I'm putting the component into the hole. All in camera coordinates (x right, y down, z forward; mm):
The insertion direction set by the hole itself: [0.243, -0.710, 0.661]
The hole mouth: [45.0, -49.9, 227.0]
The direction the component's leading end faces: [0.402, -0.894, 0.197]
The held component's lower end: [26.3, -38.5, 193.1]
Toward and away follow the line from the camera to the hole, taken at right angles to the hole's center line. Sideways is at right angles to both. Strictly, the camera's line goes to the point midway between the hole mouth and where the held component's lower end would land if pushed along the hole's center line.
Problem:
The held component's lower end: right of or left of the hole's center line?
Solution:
Left
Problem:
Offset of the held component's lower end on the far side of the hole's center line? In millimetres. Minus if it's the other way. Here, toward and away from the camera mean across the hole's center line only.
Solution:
-16.4
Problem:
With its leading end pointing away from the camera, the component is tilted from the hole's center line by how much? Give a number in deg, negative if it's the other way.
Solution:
-29
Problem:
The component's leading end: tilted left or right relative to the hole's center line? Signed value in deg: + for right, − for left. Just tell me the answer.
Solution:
+10
